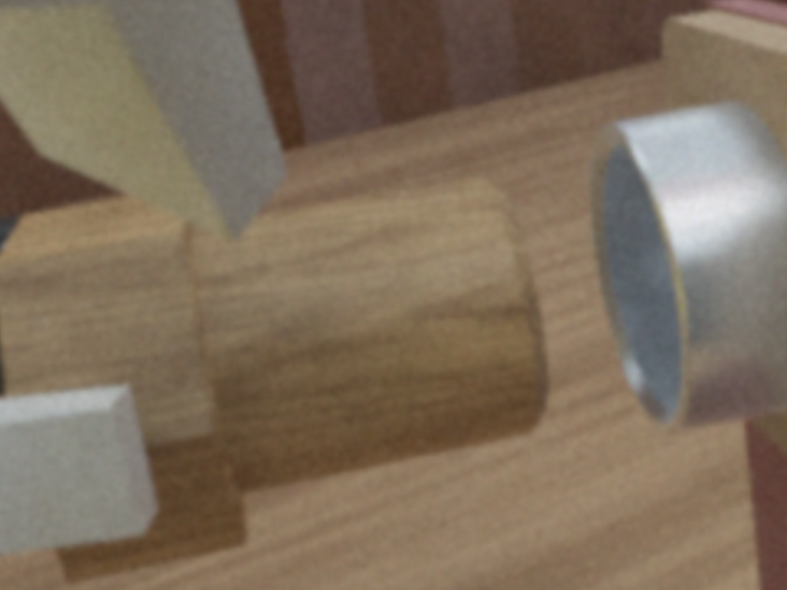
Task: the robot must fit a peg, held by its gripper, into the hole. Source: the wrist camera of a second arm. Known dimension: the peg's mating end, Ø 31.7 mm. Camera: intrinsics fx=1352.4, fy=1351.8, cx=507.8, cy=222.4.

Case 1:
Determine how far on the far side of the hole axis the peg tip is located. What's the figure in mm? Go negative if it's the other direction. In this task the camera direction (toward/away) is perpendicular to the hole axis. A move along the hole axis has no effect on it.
0.0
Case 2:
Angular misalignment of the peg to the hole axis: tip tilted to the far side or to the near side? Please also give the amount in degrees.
0°
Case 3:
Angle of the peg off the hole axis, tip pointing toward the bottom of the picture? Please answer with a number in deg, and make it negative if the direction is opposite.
0
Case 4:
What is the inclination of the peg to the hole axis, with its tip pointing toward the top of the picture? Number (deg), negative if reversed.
0
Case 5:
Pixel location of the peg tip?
[519, 302]
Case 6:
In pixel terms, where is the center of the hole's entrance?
[632, 279]
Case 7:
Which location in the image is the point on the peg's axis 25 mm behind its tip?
[314, 341]
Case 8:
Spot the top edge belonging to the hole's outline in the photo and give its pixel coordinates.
[606, 149]
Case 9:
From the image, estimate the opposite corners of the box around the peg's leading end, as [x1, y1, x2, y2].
[492, 190, 548, 414]
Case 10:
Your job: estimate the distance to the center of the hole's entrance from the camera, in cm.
16.7 cm
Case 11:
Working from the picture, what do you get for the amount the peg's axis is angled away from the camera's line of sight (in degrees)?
81
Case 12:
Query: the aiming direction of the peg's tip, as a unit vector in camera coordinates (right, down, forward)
[0.97, -0.18, 0.16]
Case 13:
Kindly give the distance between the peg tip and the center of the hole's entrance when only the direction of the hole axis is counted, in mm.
14.4
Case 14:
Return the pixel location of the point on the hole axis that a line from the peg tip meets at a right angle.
[519, 302]
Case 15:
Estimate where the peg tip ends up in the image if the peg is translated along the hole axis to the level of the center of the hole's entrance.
[632, 279]
